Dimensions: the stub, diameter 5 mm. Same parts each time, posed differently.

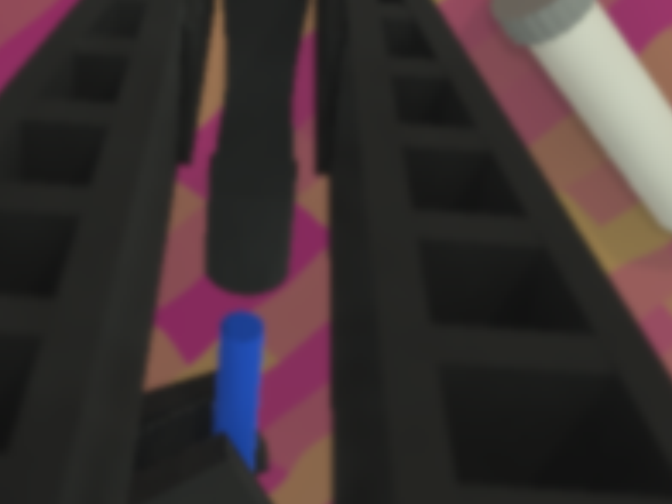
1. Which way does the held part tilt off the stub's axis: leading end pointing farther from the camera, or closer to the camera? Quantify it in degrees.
0 degrees
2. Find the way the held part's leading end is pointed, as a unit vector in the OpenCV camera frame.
[-0.07, 0.91, 0.41]
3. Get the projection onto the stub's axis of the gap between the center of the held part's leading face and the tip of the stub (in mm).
8

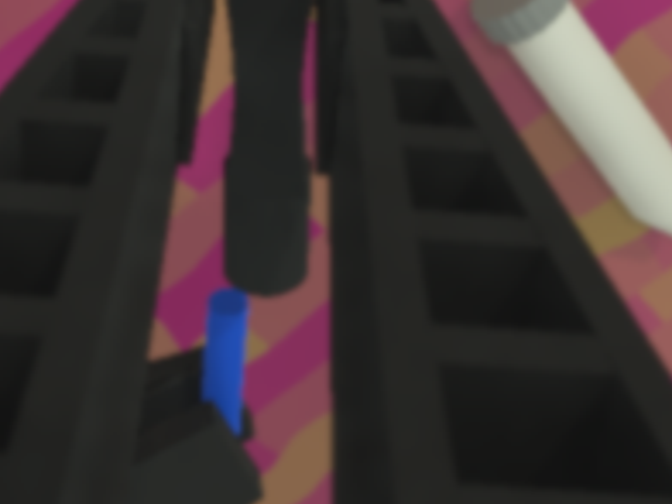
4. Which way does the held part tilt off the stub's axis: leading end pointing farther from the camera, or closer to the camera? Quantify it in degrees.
0 degrees
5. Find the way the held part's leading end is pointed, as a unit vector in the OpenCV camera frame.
[-0.02, 0.91, 0.41]
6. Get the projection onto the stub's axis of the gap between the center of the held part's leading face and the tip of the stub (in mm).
14

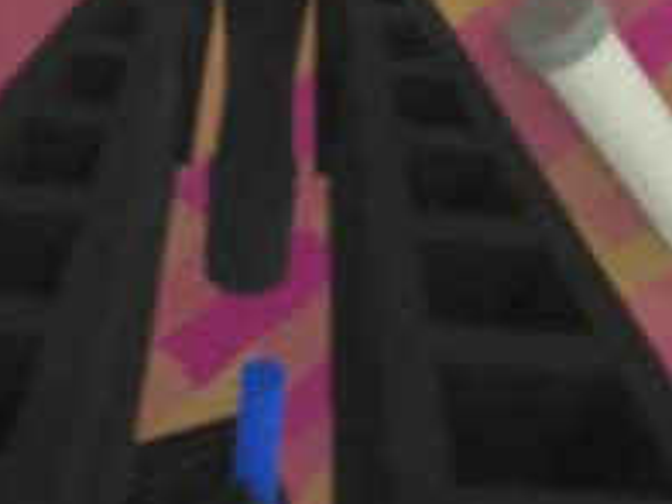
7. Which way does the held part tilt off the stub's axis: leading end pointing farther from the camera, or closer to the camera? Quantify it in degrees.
0 degrees
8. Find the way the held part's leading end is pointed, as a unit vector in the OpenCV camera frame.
[-0.07, 0.91, 0.41]
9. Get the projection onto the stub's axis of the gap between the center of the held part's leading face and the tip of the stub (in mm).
12

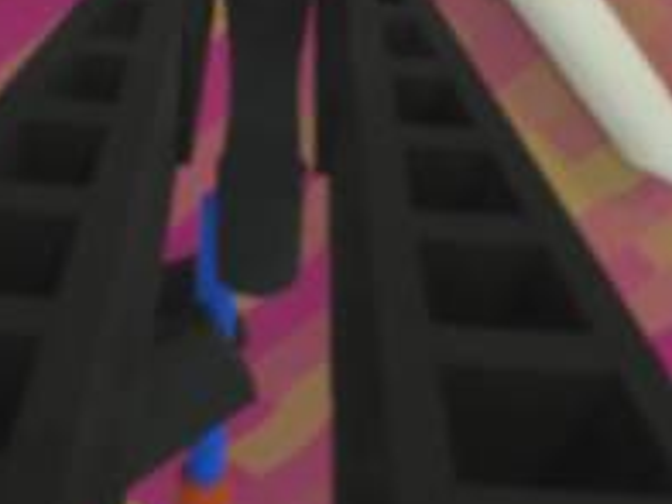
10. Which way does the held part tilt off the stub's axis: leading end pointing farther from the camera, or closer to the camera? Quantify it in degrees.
0 degrees
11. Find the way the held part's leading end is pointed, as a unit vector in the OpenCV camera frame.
[-0.04, 0.91, 0.40]
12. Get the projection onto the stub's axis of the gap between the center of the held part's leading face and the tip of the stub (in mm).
3

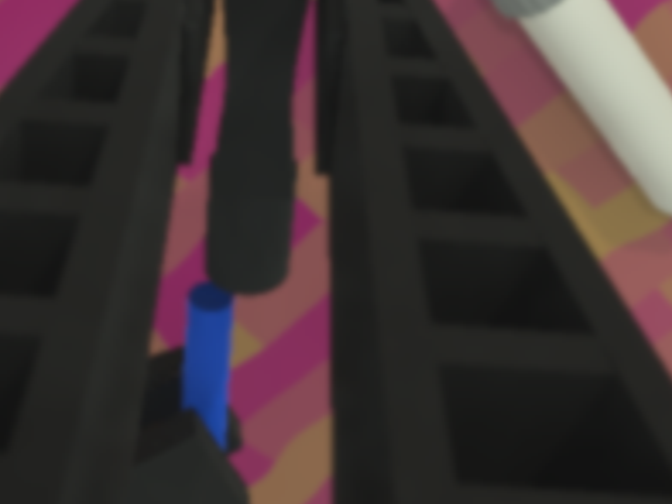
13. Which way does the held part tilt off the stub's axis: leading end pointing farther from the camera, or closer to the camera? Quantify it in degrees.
0 degrees
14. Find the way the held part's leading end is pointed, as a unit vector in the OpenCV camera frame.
[-0.07, 0.91, 0.41]
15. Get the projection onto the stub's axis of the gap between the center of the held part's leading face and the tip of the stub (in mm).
1

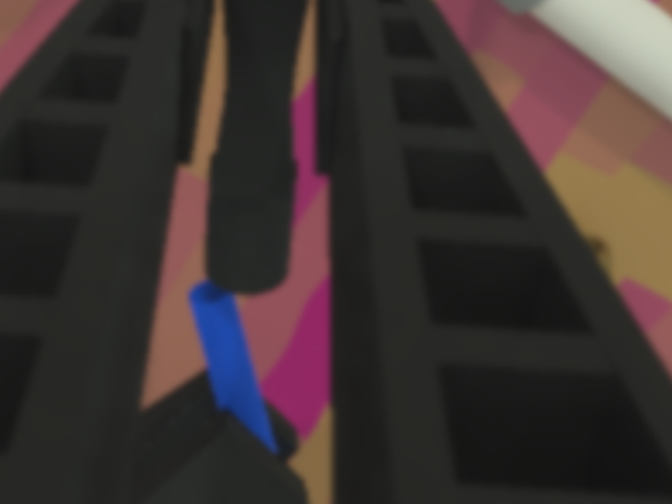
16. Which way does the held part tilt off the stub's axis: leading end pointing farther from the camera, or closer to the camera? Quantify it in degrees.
11 degrees farther
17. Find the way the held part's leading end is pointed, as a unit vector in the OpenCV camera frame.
[-0.07, 0.91, 0.41]
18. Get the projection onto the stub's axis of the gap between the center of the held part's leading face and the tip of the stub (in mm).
2
